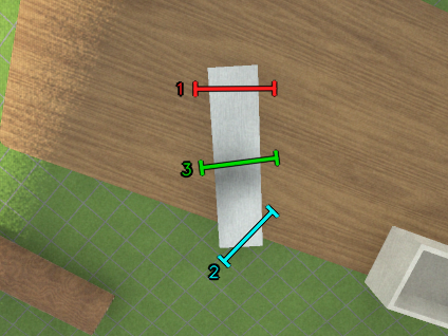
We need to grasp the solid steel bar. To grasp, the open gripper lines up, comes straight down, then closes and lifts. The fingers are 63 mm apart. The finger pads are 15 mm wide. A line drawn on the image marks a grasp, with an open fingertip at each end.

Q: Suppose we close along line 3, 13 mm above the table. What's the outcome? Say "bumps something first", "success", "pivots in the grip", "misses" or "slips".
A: success
